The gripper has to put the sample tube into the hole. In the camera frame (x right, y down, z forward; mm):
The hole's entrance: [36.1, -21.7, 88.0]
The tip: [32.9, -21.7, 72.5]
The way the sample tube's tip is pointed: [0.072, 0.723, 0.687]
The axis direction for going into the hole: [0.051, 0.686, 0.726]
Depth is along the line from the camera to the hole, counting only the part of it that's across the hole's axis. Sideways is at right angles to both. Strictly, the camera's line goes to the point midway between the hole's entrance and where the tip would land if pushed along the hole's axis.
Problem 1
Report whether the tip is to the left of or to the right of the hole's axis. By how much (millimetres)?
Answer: 2.0 mm right
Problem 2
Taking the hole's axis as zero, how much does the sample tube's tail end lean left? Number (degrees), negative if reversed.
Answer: 2
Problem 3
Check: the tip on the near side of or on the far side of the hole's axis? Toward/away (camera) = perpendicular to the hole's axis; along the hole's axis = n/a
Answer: near side
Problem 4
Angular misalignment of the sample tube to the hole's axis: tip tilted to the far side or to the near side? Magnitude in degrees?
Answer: 2° to the near side
